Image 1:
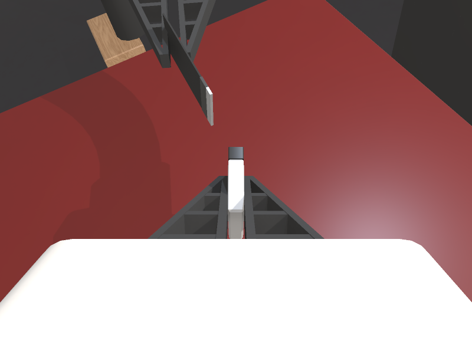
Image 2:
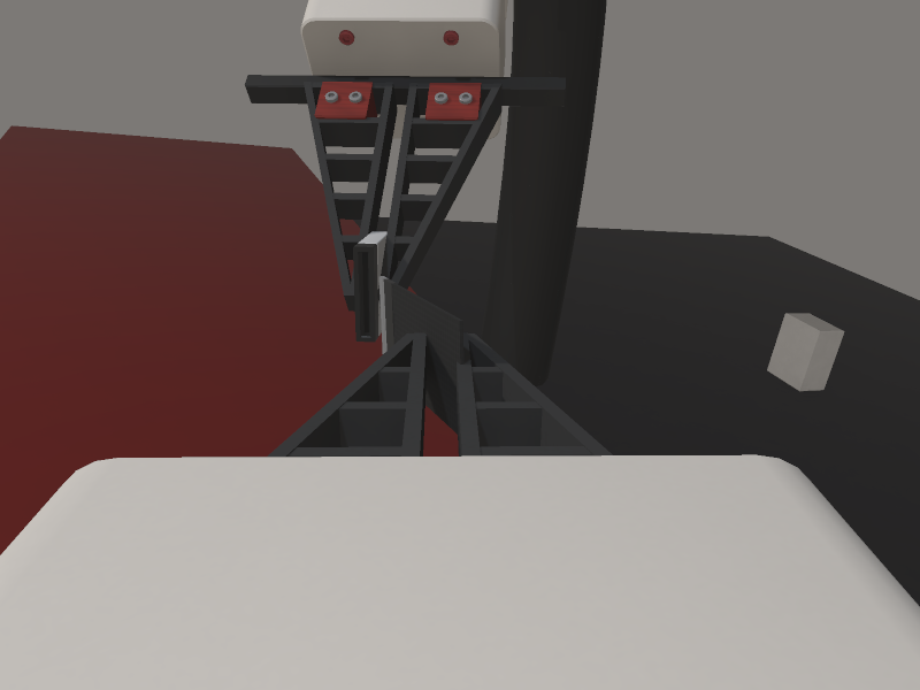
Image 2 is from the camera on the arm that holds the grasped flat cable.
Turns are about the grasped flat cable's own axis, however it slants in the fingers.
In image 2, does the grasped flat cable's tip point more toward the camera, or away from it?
away
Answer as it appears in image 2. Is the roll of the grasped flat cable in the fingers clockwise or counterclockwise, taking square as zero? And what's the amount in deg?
counterclockwise, 1.6°
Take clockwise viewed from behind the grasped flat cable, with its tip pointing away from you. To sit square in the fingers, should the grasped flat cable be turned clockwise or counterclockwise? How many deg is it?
clockwise, 1.6°
